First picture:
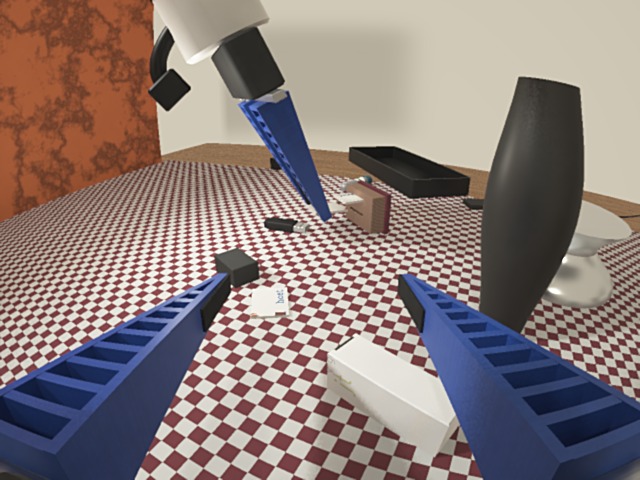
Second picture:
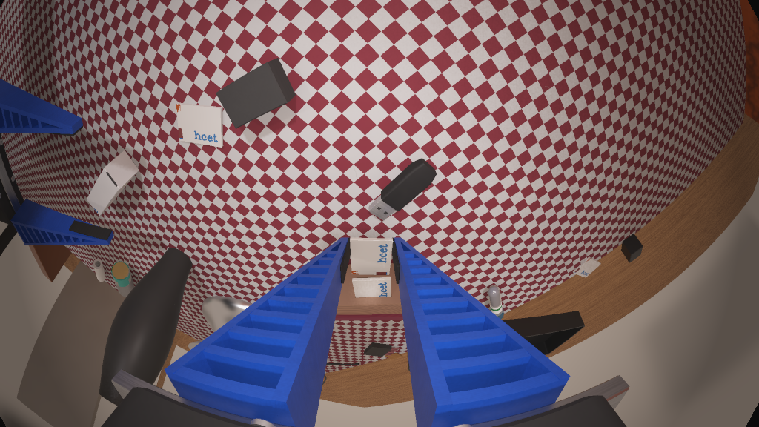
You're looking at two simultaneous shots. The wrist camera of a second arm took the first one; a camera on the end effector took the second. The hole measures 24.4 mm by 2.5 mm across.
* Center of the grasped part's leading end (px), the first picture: (342, 206)
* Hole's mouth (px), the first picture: (356, 211)
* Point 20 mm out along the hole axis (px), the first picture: (338, 214)
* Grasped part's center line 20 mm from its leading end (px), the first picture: (323, 208)
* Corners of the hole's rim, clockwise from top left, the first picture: (350, 206), (362, 214), (362, 216), (350, 208)
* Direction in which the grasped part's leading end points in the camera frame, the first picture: [0.94, -0.14, 0.31]
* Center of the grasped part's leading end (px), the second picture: (370, 273)
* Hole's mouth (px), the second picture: (373, 278)
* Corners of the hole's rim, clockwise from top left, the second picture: (356, 277), (390, 276), (390, 278), (356, 279)
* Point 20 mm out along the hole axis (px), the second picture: (371, 260)
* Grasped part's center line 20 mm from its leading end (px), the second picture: (371, 253)
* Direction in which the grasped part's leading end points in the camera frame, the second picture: [-0.03, 0.77, 0.64]
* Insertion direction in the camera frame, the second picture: [0.05, 0.77, 0.64]
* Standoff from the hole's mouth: 15.5 mm
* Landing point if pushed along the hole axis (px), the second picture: (372, 287)
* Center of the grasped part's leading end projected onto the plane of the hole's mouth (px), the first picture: (356, 204)
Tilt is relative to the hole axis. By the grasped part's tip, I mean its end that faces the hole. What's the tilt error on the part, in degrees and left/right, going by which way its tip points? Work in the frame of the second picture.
4.8° left
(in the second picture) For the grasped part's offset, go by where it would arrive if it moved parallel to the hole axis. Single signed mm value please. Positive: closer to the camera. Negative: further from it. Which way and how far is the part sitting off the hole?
7.6
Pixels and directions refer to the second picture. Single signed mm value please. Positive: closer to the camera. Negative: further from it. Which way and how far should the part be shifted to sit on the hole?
-7.6
